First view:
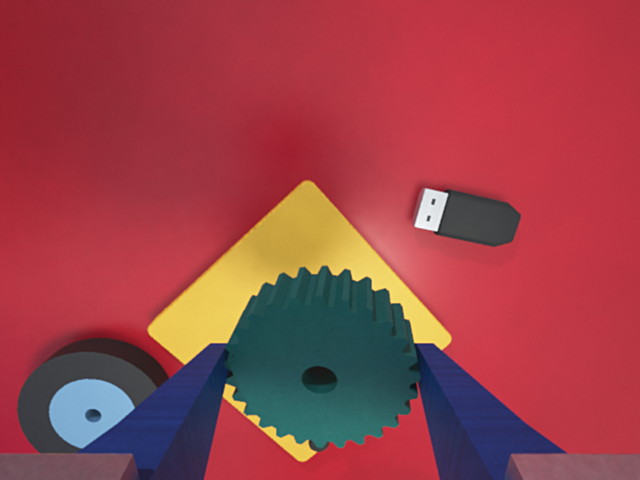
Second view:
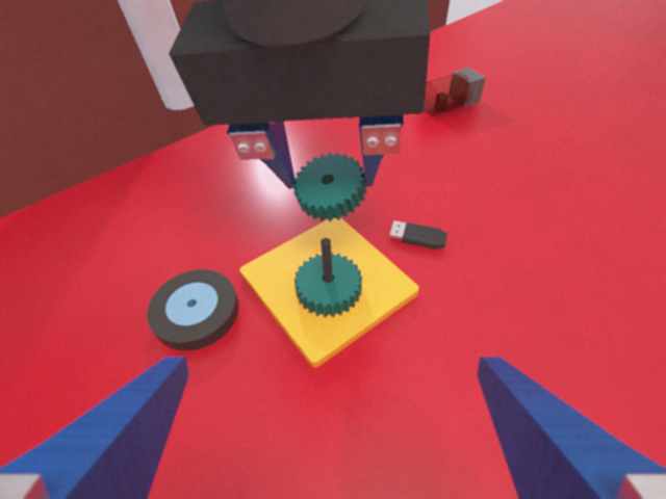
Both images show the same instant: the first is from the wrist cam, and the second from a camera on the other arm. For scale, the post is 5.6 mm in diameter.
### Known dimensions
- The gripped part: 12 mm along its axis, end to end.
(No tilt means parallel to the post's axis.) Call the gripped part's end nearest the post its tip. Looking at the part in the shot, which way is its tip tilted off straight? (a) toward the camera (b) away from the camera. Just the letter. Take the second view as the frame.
b

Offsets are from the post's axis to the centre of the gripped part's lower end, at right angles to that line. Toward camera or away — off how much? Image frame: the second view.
32.9 mm away from the camera.

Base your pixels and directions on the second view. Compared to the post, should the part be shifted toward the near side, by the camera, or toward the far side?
Toward the near side, 32.9 mm.

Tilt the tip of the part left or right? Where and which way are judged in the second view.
Left

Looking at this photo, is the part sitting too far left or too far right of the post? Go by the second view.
It's sitting too far right.

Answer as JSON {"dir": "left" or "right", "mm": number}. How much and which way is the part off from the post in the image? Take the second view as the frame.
{"dir": "right", "mm": 5.2}
